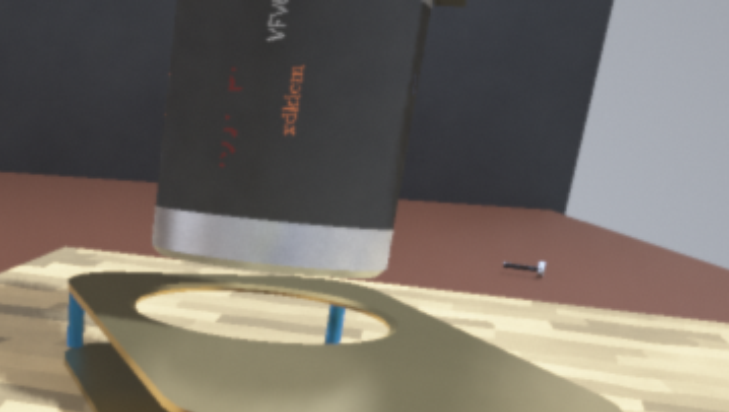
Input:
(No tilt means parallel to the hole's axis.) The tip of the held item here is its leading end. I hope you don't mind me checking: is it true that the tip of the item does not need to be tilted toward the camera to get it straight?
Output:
Yes

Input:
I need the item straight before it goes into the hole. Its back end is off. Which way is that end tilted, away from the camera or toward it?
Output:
Away from the camera.

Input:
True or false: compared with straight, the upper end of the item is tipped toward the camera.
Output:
False
